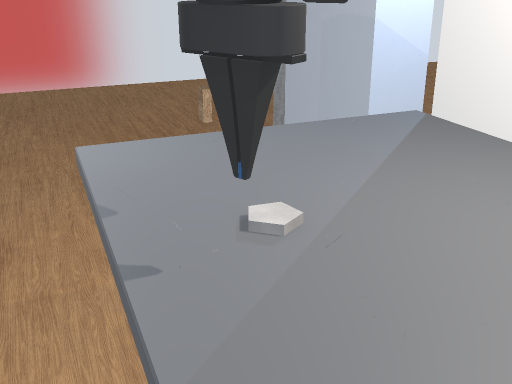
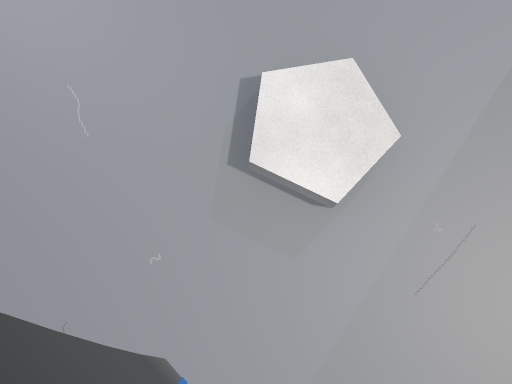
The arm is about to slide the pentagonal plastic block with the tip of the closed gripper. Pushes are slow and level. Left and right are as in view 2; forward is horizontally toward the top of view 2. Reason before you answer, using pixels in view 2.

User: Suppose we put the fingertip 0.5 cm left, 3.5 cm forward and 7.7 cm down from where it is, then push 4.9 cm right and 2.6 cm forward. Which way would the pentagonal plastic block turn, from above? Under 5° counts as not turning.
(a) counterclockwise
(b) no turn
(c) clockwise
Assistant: Center of mass: (318, 129)
Path: (198, 247) to (323, 181)
Looking along the push, its line passes 2.0 cm right of the center of mass.
Pushing on the right turns it counterclockwise.
Answer: a
